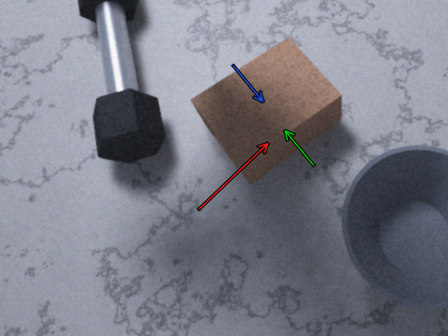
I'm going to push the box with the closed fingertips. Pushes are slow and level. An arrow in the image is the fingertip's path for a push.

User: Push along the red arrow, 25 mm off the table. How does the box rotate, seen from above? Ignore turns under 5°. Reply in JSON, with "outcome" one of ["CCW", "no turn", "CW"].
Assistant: {"outcome": "CCW"}
